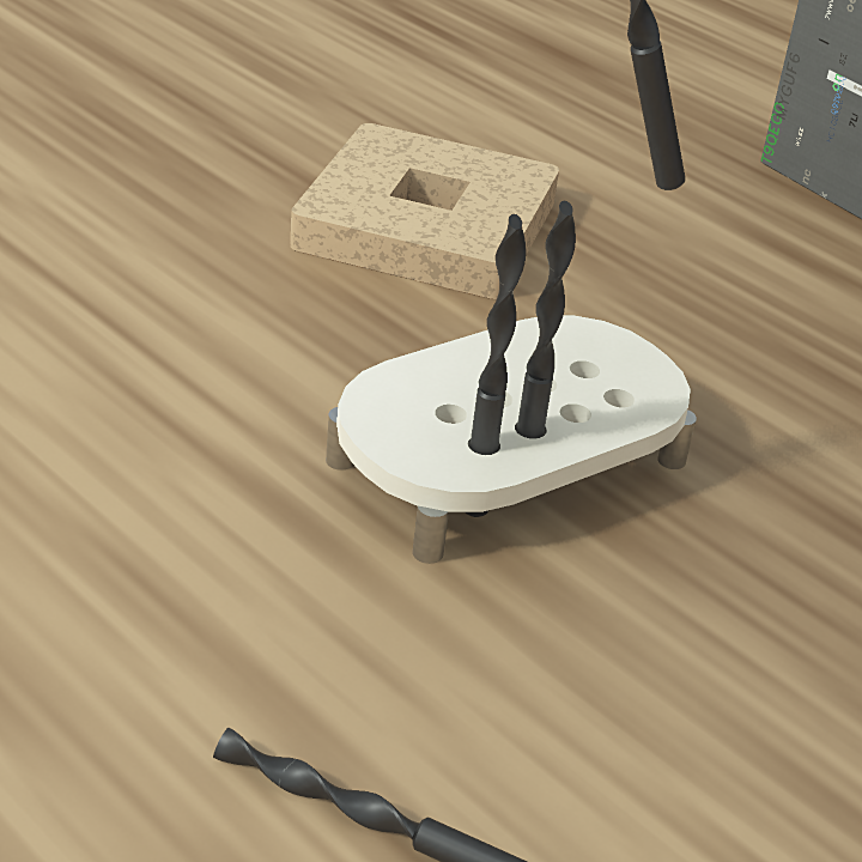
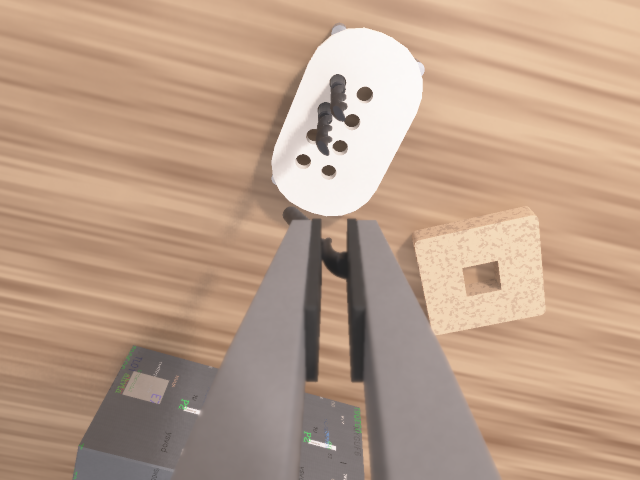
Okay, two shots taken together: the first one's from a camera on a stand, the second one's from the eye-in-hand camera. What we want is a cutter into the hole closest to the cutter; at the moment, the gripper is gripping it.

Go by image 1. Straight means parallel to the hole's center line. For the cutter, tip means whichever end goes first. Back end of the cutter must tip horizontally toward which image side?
Right

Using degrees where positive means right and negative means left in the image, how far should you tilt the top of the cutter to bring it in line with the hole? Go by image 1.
18.2°

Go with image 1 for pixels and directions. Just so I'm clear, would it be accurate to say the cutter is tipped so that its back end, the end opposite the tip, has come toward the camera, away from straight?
Yes

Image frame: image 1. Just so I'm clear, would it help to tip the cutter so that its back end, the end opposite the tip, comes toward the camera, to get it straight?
No

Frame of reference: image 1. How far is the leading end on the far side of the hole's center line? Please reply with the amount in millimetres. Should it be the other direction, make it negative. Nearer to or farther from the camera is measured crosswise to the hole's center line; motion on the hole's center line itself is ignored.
0.5
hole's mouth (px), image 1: (619, 398)
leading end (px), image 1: (671, 183)
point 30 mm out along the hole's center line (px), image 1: (649, 244)
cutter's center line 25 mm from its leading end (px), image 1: (644, 40)
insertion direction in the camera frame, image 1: [-0.09, 0.80, 0.60]
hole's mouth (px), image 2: (303, 161)
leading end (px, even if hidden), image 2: (290, 214)
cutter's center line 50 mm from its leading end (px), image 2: (338, 262)
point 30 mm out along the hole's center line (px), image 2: (297, 195)
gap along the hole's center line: 40.9 mm
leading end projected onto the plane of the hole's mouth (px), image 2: (299, 164)
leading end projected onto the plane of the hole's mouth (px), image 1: (627, 398)

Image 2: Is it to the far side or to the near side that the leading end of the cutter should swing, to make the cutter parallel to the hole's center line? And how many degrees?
near side, 17.0°

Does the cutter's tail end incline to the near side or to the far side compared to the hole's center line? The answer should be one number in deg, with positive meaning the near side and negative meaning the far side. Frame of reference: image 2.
17.0
